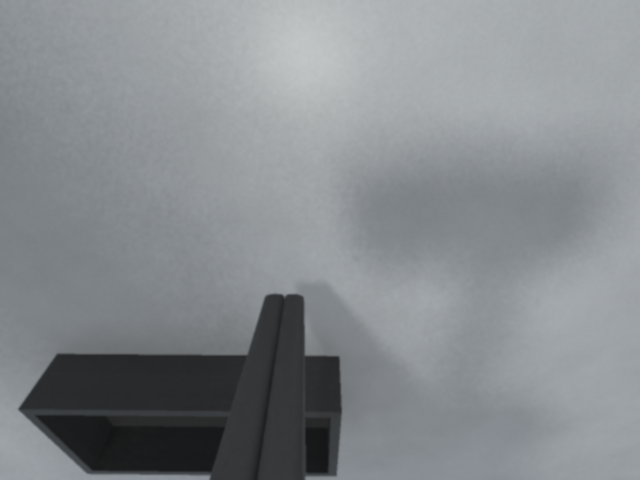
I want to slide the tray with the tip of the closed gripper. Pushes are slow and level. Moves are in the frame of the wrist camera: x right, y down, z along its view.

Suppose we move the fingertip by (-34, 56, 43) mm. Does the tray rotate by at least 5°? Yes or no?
No

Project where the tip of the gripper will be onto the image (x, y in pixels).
(211, 420)

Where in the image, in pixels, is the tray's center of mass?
(207, 410)

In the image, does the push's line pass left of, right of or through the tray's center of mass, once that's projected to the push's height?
Through it

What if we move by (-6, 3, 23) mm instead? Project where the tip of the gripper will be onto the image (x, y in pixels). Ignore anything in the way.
(275, 298)
